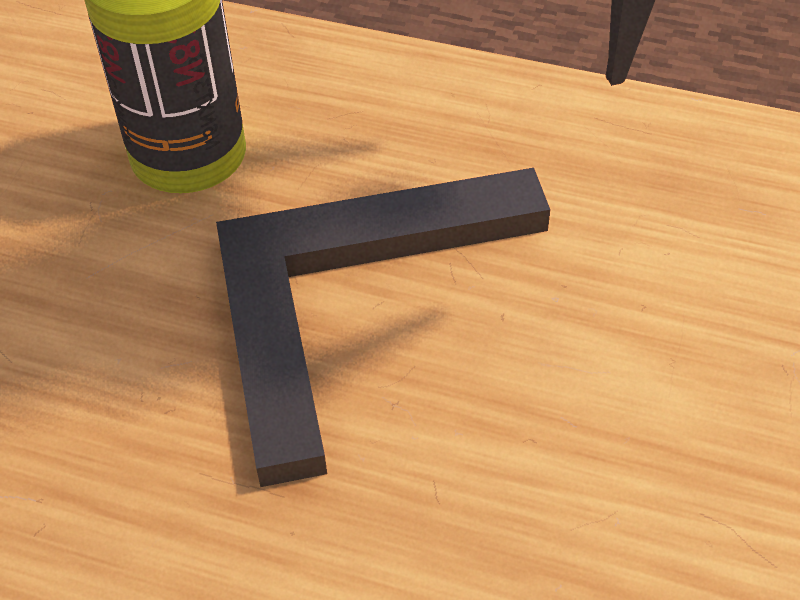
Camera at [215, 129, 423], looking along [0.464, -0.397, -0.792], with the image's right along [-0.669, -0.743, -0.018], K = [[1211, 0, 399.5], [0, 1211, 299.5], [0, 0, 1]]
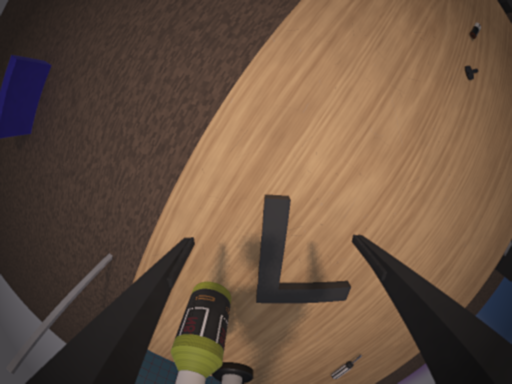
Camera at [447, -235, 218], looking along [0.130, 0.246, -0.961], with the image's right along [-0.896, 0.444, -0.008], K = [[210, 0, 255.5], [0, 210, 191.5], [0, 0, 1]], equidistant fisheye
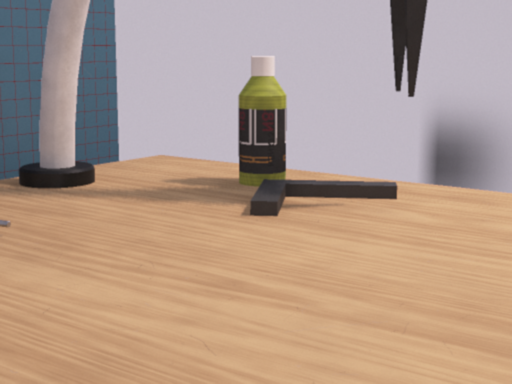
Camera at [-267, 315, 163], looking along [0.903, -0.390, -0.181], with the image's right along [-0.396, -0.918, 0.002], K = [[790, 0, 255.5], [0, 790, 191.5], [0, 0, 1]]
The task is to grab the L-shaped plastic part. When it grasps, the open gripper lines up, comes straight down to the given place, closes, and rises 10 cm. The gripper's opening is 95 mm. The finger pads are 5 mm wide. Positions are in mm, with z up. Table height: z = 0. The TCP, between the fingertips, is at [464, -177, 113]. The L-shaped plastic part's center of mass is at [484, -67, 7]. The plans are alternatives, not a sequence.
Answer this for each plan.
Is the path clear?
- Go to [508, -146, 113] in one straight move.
Yes
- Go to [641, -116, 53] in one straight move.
No
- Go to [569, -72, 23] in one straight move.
No
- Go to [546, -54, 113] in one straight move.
No
